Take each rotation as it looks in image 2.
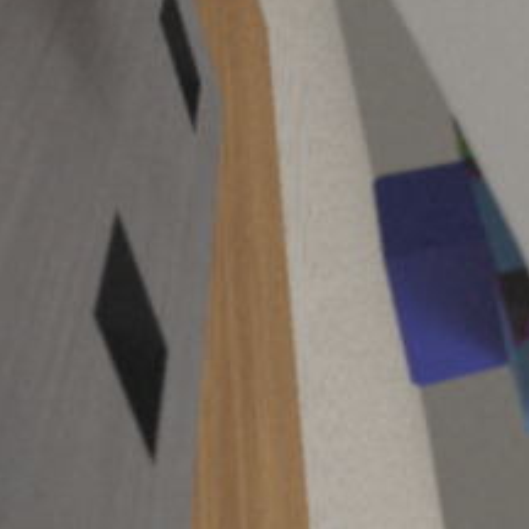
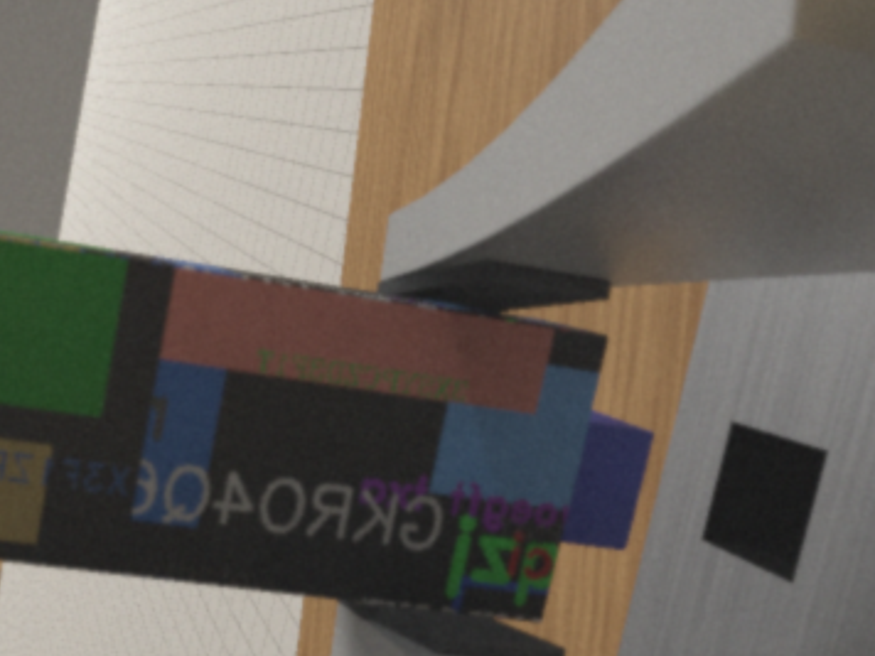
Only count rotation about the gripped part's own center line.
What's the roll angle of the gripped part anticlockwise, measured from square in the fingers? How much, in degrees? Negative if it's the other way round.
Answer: -10.3
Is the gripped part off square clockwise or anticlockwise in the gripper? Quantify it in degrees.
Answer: clockwise, 10.3°
